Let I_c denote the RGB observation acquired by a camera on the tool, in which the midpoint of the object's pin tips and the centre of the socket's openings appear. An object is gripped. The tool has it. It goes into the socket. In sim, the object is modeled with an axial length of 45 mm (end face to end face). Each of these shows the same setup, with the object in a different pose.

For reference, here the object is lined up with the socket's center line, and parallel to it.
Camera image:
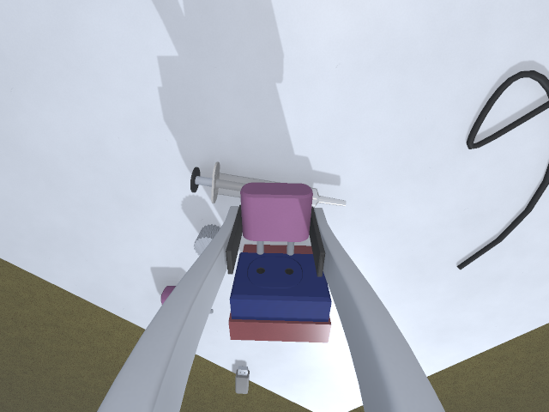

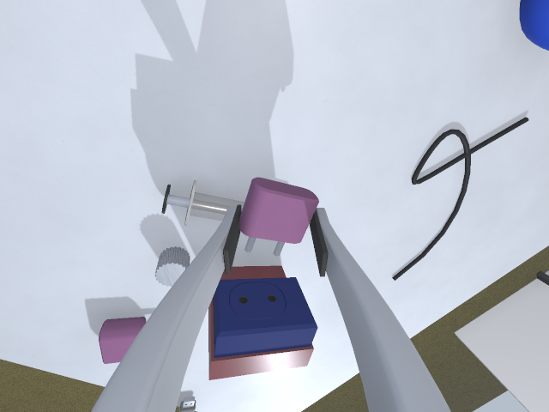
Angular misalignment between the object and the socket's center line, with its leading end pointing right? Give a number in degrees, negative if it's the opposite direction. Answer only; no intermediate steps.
-8
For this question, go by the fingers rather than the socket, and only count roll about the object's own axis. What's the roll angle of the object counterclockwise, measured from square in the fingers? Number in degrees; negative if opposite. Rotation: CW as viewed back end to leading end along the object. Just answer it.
14
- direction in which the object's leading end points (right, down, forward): [-0.32, 0.87, 0.38]
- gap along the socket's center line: 29 mm

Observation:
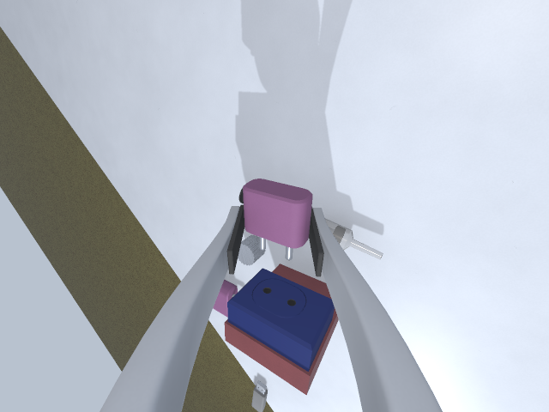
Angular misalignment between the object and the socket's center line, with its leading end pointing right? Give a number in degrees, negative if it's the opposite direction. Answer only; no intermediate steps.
2
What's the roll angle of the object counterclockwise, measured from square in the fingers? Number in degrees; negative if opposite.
-29
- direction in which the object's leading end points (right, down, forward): [-0.01, 0.89, 0.46]
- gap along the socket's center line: 32 mm

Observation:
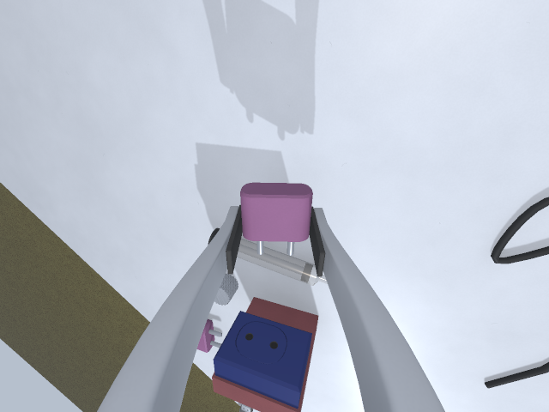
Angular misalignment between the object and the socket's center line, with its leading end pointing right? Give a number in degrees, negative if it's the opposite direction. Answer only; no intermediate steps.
1
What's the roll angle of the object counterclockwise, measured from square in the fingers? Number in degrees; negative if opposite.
0
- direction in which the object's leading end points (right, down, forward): [-0.01, 0.89, 0.46]
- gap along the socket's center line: 70 mm

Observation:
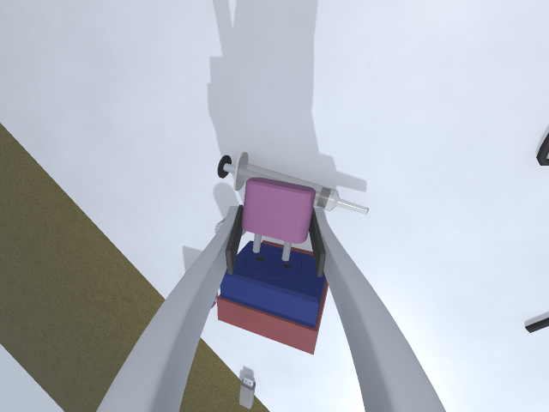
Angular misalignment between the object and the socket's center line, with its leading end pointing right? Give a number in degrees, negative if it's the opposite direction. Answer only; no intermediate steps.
-5
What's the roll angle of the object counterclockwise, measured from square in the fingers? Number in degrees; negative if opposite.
-16
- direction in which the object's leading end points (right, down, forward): [-0.14, 0.96, 0.26]
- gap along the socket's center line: 9 mm

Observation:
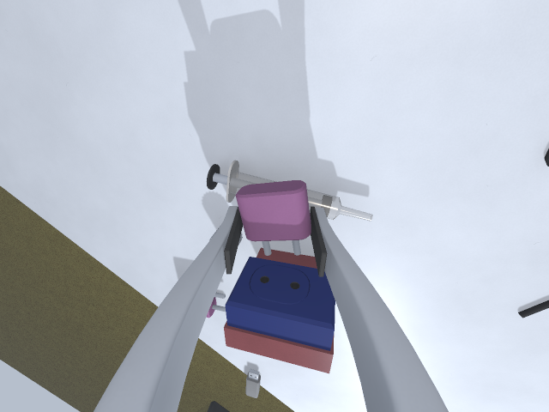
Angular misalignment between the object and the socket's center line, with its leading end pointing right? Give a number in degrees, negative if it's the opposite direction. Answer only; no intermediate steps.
11
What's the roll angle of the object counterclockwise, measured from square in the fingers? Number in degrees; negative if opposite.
-11
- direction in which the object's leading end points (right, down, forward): [0.17, 0.90, 0.39]
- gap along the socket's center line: 13 mm

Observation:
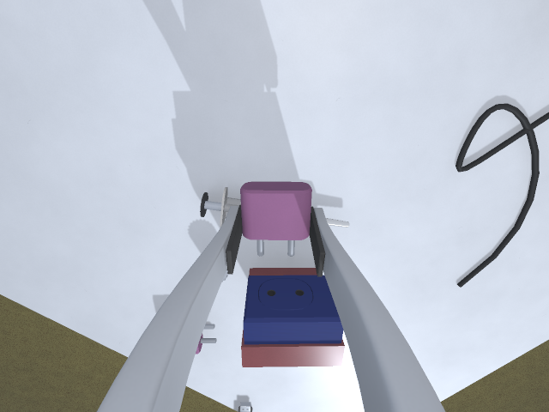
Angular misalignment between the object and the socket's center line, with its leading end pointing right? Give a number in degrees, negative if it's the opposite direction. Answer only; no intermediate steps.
1
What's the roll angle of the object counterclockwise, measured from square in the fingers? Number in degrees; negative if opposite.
0
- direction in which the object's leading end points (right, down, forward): [0.00, 0.93, 0.37]
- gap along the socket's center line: 30 mm

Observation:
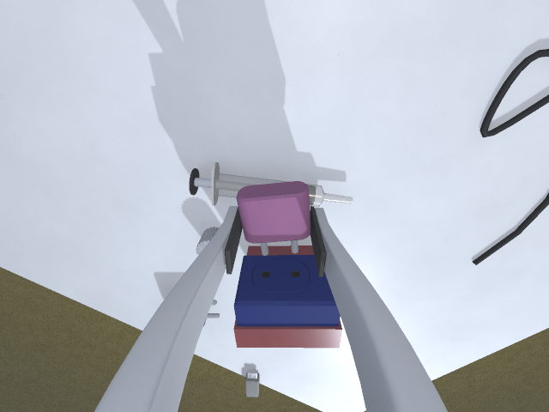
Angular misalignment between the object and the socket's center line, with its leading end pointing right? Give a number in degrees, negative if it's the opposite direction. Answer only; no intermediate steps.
5
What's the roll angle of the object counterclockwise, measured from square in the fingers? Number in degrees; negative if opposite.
0
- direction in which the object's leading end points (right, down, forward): [0.12, 0.87, 0.48]
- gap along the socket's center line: 11 mm
